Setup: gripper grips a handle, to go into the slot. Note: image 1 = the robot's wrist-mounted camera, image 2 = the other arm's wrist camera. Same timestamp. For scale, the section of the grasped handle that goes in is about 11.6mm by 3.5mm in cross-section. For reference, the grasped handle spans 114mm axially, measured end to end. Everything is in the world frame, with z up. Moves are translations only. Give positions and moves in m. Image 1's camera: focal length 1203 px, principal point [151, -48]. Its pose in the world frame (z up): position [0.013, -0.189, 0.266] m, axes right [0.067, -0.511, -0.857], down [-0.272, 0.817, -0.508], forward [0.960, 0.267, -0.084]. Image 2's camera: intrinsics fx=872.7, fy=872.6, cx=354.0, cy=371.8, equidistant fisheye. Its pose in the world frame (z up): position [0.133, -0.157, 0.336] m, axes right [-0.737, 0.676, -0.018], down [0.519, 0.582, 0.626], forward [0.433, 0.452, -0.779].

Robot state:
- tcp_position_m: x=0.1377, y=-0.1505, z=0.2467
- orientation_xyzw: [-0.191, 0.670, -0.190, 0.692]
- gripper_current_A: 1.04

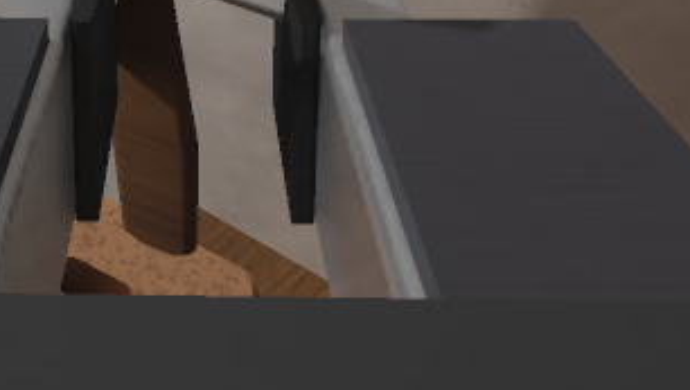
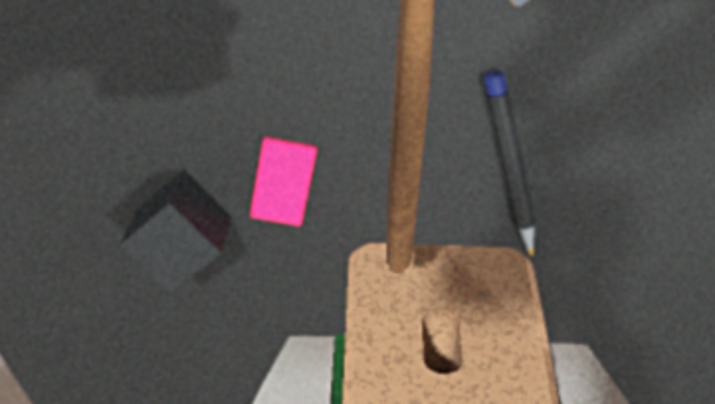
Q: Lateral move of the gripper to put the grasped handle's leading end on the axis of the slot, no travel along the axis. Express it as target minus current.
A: x=-0.0047, y=0.0055, z=0.0056
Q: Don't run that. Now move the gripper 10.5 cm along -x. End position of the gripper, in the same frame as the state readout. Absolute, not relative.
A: x=0.0327, y=-0.1505, z=0.2467
